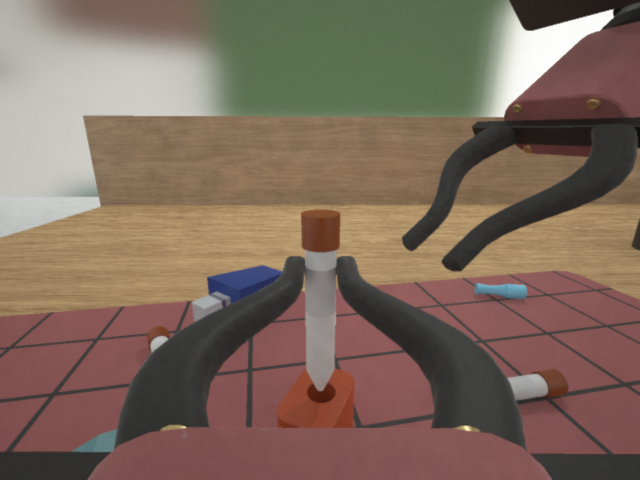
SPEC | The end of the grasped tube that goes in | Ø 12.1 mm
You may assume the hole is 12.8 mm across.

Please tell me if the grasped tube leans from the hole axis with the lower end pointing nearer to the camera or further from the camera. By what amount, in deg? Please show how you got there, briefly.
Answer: If it were straight, the grasped tube would be seen about 49° from end-on
It's seen about 49° from end-on
Its rear end leans 49 - 49 = 0°
So: 0 degrees
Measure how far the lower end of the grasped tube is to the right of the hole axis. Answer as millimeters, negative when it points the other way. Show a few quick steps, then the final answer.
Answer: Lower end at (320, 388), hole at (321, 391)
Gap along the axis ≈ 3.3 mm
Pushed straight in, it lands at (320, 394)
Its miss has a component of 1.1 px to the left
Scale that way ≈ 2.25 px/mm
Offset = 1.1 / 2.25 = 0.5 mm
So: -0.5
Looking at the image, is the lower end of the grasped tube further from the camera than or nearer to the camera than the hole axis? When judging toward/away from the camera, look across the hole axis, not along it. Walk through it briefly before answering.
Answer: Lower end at (320, 388), hole at (321, 391)
Gap along the axis ≈ 3.3 mm
Pushed straight in, it lands at (320, 394)
Its miss has a component of 3.4 px nearer to the camera
Scale that way ≈ 1.67 px/mm
Offset = 3.4 / 1.67 = 2.0 mm
So: nearer
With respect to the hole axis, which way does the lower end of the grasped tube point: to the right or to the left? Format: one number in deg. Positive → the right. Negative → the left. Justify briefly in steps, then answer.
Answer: Lower end at (320, 388)
50 mm back along its center line: (320, 283)
If it were straight, that would be at (320, 283)
The difference has a component of 0.0 px to the right
At about 2.54 px/mm, that's 0.0 / 2.54 = 0.0 mm
Its rear end leans asin(0.0 / 50) = 0° that way
So: 0
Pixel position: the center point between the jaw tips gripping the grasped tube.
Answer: (320, 263)
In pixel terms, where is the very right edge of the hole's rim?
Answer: (335, 391)
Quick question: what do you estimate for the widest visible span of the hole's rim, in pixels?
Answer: 29
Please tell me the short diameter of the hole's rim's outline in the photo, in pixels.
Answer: 21
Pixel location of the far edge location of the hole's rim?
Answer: (321, 381)
